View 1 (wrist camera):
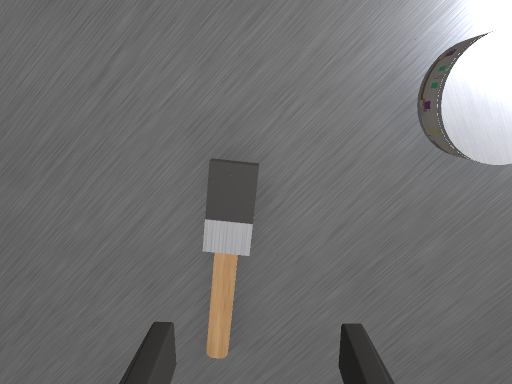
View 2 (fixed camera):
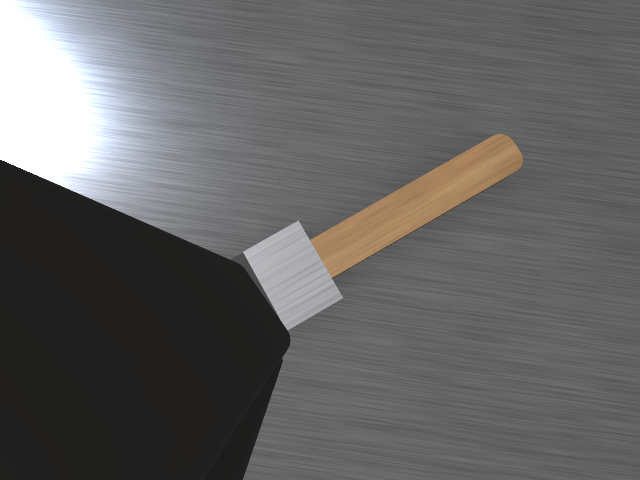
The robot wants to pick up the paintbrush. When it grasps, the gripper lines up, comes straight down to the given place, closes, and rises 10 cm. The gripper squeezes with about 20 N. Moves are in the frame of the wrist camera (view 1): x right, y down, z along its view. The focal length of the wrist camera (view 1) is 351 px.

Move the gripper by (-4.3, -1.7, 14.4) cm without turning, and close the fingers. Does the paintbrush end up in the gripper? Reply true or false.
false

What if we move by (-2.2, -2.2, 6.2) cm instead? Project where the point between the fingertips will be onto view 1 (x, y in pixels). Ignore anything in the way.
(217, 257)
